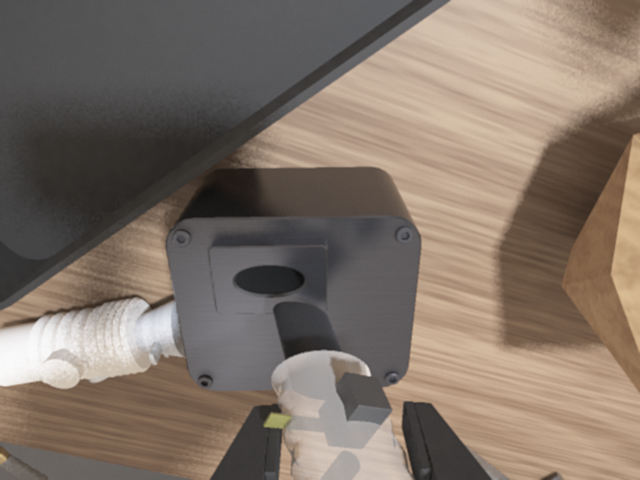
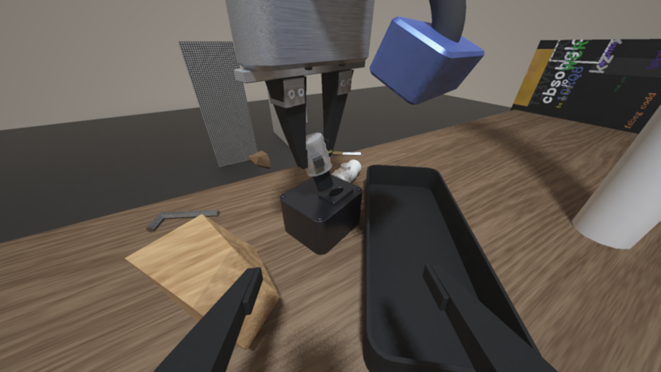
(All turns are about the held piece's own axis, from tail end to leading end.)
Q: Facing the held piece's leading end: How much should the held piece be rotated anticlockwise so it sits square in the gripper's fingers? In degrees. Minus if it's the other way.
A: -29

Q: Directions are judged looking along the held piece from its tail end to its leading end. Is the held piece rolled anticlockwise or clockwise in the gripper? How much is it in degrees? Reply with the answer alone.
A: 29 degrees clockwise
